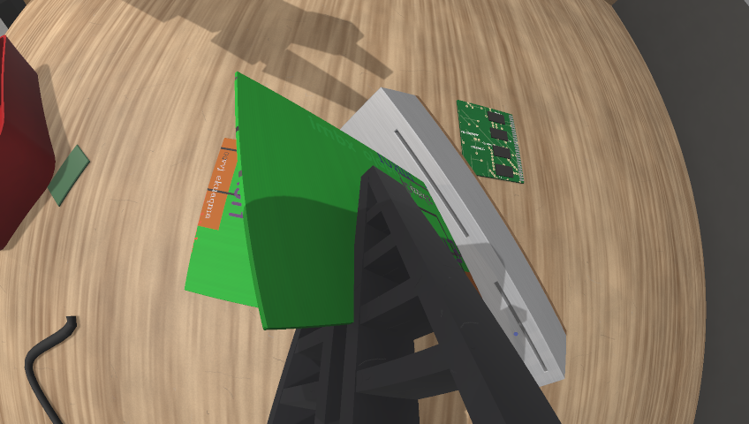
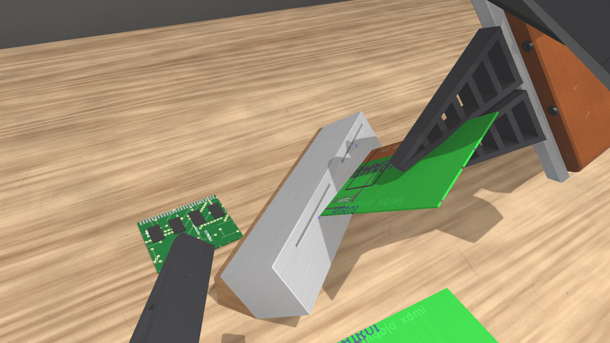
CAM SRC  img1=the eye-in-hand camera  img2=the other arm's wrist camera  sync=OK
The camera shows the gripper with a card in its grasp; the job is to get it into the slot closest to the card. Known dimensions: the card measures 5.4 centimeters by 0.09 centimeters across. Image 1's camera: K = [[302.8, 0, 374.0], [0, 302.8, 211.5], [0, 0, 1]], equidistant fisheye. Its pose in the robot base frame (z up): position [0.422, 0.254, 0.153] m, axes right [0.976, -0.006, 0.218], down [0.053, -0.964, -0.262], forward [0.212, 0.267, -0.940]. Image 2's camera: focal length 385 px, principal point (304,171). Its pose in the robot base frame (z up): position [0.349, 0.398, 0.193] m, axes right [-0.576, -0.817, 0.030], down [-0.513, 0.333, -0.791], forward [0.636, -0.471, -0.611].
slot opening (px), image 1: (431,182)
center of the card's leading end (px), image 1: (452,238)
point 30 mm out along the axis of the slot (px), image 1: (399,196)
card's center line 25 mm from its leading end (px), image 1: (421,226)
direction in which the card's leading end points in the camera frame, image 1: [0.59, 0.22, 0.78]
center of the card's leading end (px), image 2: (347,181)
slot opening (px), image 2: (315,211)
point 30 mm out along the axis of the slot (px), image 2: (361,199)
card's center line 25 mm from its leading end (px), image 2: (373,176)
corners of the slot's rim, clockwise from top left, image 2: (329,183), (331,185), (298,246), (296,244)
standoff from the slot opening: 14 mm
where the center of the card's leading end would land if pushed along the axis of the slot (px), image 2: (328,187)
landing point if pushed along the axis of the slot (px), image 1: (461,227)

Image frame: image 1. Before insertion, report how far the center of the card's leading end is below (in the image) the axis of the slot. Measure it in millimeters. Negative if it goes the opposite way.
17

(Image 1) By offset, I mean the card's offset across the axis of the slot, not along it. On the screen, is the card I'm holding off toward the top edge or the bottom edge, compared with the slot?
bottom

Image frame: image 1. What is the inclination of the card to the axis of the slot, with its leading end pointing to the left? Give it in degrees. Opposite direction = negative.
-8

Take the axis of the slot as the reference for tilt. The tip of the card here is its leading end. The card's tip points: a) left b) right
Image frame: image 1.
b

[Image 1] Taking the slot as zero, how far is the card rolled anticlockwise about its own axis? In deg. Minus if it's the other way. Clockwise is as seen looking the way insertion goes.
3

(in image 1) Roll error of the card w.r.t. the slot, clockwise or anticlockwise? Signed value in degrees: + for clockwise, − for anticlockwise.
-3

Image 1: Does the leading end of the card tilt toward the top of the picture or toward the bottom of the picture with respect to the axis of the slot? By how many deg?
25° down

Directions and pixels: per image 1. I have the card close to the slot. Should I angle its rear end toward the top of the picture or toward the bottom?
Bottom

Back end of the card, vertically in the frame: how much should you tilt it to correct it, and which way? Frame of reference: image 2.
4°, up

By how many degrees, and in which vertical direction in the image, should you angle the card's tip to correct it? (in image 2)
4° down
